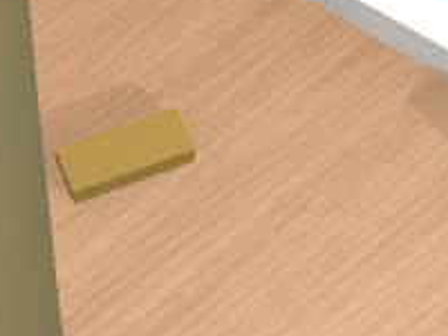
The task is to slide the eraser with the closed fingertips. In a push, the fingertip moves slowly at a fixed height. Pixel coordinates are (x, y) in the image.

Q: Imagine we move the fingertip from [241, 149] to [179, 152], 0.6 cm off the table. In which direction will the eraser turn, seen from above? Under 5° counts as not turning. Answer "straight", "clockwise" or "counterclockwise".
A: straight
